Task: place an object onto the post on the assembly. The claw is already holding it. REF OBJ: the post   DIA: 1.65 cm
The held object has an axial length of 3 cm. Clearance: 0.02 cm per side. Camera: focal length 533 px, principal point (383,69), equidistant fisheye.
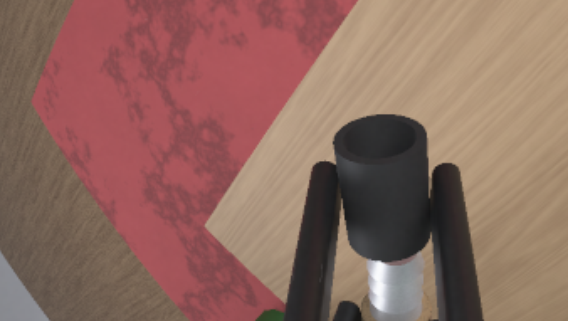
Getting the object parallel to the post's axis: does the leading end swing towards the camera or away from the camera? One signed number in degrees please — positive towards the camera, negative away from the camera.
-2

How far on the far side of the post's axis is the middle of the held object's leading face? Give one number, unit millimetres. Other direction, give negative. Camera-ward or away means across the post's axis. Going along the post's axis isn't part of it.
-5.2

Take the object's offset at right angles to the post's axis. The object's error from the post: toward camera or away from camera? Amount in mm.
Toward camera, 5.2 mm.
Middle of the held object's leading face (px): (389,233)
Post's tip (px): (395,249)
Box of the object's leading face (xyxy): [347, 207, 430, 262]
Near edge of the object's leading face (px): (389,262)
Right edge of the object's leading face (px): (430,230)
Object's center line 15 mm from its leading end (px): (384,188)
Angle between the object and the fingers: 92 deg
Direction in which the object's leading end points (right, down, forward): [0.08, 0.90, 0.42]
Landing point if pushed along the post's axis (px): (389,262)
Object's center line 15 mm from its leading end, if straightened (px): (388,189)
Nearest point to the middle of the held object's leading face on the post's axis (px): (395,219)
